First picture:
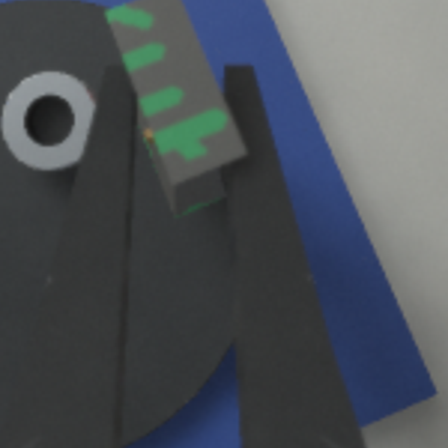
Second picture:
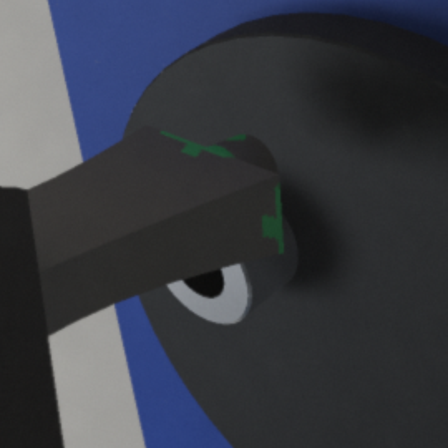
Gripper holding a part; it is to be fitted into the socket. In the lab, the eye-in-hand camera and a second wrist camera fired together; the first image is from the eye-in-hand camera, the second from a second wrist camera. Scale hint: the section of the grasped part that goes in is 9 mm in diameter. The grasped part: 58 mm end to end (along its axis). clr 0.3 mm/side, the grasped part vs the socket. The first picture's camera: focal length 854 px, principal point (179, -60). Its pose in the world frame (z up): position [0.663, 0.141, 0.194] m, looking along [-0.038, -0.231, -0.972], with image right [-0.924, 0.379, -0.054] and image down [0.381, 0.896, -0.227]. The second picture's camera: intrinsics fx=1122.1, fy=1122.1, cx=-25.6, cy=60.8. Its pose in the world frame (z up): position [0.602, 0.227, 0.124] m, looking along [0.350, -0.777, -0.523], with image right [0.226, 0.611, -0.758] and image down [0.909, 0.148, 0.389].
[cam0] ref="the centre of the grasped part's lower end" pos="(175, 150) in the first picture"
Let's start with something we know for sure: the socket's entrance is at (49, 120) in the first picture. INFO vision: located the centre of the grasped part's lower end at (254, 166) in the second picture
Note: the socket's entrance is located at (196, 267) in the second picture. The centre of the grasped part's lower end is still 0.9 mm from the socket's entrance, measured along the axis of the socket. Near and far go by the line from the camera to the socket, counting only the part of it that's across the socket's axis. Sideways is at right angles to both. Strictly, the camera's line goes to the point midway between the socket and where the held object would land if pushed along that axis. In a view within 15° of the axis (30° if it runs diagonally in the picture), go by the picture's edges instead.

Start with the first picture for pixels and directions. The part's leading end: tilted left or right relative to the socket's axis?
left
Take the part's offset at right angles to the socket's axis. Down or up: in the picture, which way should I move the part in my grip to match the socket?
up
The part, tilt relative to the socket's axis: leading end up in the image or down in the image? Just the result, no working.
down
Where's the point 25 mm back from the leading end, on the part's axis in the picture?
(175, 126)
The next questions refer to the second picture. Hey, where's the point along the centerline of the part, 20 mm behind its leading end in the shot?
(131, 218)
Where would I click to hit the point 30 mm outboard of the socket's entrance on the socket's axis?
(47, 378)
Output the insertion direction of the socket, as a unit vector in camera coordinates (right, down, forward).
[0.76, -0.39, 0.52]
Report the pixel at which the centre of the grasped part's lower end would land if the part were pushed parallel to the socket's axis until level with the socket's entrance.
(258, 163)
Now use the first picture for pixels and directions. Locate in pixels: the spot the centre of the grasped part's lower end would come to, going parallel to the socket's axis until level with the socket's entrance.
(176, 149)
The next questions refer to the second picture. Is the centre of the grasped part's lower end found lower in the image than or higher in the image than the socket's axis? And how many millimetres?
6.4 mm higher
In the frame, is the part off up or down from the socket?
up
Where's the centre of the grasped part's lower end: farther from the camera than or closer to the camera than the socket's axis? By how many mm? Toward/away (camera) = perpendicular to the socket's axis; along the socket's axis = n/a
24.6 mm closer
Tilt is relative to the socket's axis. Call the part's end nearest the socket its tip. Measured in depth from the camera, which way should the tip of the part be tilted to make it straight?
Away from the camera
